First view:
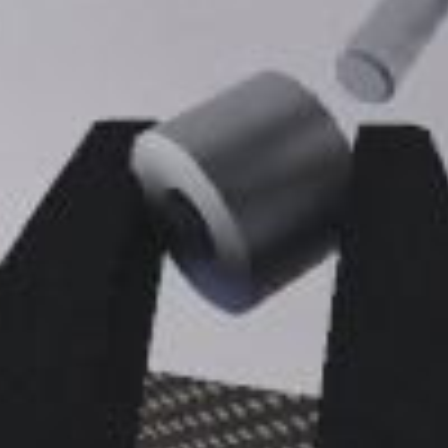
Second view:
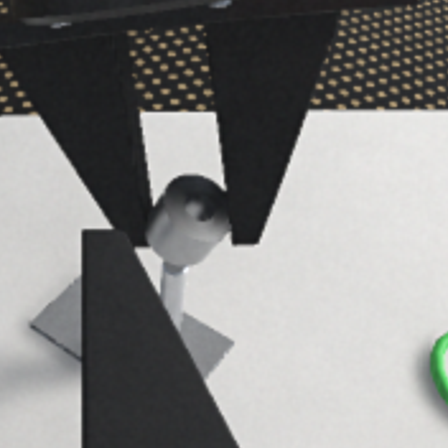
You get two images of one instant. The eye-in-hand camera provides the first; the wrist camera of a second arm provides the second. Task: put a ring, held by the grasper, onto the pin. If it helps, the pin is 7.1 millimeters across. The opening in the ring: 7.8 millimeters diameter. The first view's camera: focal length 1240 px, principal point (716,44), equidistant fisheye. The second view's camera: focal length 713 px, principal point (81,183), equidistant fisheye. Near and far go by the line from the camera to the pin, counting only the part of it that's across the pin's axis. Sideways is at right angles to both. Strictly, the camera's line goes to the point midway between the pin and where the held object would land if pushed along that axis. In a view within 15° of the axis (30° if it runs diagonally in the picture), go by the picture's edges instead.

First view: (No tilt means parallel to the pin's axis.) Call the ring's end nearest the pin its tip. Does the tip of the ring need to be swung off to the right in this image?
No.

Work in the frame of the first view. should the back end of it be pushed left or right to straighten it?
right
